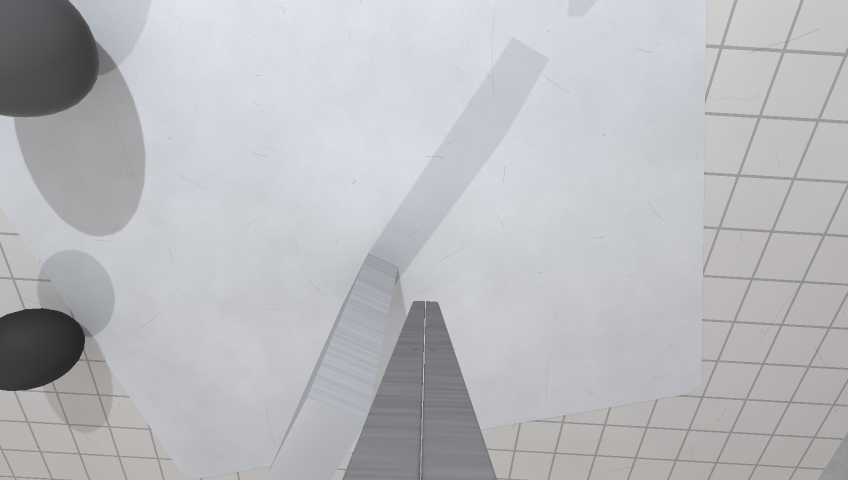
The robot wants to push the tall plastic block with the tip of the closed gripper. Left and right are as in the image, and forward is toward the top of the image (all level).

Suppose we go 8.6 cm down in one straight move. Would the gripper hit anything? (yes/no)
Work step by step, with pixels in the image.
Path of the gripper's tip: (425, 307) to (427, 218)
Height above the table: 9.1 cm to 0.6 cm
Nothing is in the way.
Answer: no
